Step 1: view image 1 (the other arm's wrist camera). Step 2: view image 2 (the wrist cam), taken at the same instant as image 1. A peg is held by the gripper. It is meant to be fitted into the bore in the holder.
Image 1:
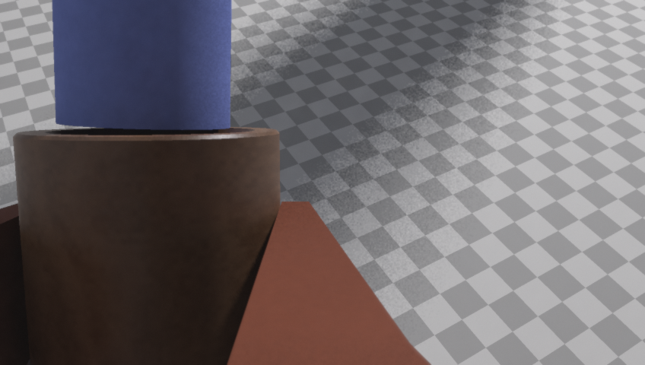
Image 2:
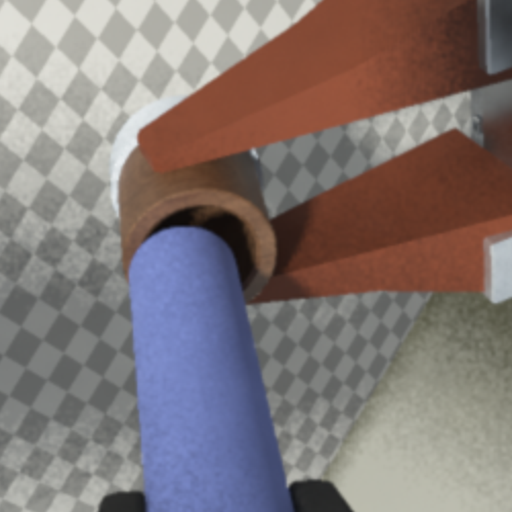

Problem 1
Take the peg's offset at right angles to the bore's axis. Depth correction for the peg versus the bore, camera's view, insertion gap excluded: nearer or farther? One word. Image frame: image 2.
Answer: nearer
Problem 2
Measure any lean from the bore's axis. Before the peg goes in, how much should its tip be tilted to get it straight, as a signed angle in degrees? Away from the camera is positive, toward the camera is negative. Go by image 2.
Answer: -2°
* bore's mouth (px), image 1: (155, 130)
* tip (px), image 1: (146, 125)
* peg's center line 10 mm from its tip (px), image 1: (146, 52)
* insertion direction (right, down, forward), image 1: [0.00, 0.99, 0.14]
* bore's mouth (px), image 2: (199, 259)
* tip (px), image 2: (182, 274)
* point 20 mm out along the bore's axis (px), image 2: (209, 313)
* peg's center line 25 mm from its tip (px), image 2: (192, 340)
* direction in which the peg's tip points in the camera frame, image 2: [-0.05, -0.61, 0.79]
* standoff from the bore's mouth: 1 mm
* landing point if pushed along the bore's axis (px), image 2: (182, 273)
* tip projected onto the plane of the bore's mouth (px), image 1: (147, 129)
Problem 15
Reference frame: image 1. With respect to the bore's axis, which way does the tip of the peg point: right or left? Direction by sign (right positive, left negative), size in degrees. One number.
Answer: -2
